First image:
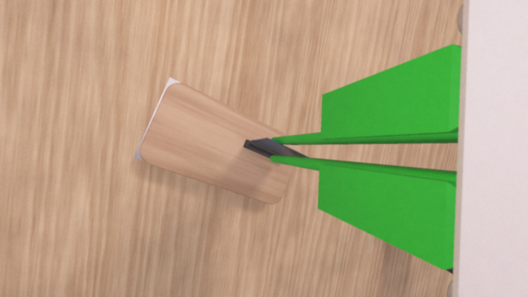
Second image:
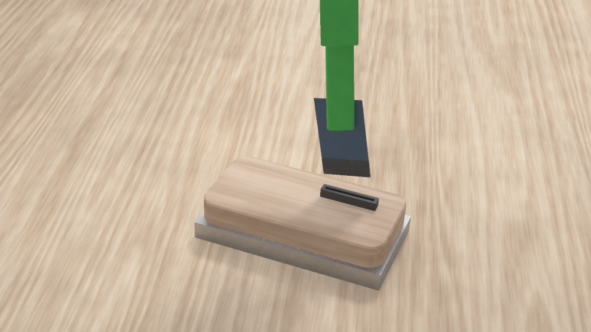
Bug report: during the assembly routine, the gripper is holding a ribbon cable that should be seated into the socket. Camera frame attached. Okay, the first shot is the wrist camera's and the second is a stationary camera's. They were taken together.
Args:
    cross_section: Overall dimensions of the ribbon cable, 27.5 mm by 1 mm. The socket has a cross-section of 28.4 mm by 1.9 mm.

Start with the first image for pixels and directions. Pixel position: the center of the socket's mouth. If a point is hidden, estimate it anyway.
[266, 152]

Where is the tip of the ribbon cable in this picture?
[269, 149]

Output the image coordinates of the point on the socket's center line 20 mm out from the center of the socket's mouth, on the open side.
[278, 156]

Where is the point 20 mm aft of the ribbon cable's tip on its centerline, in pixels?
[277, 149]

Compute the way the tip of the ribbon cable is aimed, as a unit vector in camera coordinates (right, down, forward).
[-0.22, -0.01, 0.98]

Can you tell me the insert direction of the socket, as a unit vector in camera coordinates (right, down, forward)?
[-0.38, -0.12, 0.92]

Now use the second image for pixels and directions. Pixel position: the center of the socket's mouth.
[349, 193]

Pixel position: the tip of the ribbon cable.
[346, 175]

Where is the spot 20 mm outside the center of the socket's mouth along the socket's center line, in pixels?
[352, 163]

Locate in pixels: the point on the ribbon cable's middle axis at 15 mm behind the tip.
[344, 151]

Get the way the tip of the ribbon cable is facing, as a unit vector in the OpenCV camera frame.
[0.13, 0.88, 0.45]

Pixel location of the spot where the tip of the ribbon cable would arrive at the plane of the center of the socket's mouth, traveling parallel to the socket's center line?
[345, 189]

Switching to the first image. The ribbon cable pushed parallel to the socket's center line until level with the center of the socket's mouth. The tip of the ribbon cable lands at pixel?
[263, 147]

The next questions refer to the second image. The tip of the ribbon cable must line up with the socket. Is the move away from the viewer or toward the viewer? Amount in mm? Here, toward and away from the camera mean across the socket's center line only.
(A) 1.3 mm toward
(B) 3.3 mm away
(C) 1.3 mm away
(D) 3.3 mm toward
D

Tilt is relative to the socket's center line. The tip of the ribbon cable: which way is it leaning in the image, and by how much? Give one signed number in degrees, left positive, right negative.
-11°

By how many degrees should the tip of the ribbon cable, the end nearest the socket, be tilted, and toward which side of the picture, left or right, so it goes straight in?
11° to the left

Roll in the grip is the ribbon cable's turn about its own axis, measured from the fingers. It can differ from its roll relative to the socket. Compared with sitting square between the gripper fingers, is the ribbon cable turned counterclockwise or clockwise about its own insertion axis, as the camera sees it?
Clockwise

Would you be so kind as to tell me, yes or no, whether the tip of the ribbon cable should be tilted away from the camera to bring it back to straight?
Yes

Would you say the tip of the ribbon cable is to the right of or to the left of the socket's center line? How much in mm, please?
2.4 mm left

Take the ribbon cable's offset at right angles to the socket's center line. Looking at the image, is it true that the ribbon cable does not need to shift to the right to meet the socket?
No
